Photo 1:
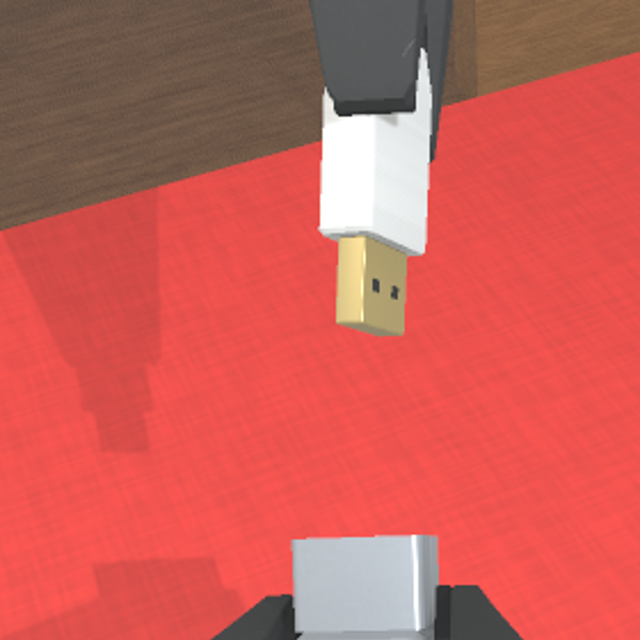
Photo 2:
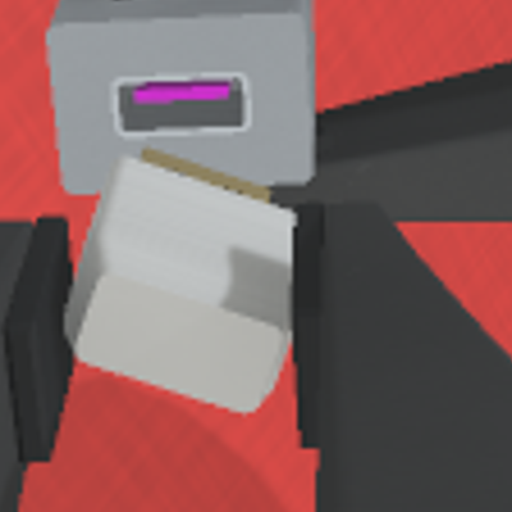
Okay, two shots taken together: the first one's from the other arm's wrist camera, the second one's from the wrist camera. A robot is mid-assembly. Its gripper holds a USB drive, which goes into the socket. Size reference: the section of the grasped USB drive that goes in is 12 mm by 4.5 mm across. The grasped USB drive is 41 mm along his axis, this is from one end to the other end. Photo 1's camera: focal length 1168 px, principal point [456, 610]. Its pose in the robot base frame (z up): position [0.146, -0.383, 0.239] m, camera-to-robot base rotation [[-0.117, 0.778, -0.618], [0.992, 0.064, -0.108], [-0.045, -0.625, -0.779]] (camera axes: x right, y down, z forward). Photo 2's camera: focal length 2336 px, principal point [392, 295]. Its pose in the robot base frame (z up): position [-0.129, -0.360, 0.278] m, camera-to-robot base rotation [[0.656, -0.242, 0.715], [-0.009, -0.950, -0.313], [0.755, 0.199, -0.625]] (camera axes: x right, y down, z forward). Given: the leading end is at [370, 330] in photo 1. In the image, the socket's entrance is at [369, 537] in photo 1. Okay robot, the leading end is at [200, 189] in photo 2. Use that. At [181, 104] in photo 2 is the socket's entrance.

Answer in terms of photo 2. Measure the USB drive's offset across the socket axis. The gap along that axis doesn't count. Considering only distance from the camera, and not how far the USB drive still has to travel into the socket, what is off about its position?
It is too close to the camera
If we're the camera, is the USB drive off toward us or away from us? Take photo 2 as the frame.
toward us
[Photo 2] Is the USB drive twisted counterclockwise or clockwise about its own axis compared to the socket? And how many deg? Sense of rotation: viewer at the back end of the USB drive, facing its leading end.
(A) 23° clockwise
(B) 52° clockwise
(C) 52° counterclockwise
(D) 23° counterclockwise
A
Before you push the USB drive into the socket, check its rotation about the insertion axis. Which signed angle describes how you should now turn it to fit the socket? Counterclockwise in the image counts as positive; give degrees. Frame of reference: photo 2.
+23°
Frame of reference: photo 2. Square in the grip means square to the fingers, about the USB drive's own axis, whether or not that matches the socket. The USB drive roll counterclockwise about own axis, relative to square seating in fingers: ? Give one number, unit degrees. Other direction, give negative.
-23
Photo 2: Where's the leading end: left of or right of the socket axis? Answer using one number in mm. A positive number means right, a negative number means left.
3.0
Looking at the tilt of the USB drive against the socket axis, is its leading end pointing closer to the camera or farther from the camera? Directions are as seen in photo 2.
Farther
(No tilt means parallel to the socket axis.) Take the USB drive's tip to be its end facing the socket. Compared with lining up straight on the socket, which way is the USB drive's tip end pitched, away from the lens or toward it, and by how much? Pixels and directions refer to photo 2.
Away from the lens, 5°
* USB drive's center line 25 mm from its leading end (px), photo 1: [377, 152]
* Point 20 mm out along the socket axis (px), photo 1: [364, 402]
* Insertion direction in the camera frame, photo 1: [0.03, 1.00, 0.06]
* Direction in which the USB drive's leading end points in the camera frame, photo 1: [-0.05, 1.00, 0.08]
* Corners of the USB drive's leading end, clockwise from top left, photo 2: [144, 145], [271, 188], [255, 233], [128, 190]
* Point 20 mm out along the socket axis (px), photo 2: [169, 172]
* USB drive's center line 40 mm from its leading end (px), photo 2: [179, 340]
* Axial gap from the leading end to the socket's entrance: 29.9 mm
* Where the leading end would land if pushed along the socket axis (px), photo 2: [215, 86]
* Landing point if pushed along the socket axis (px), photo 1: [377, 537]
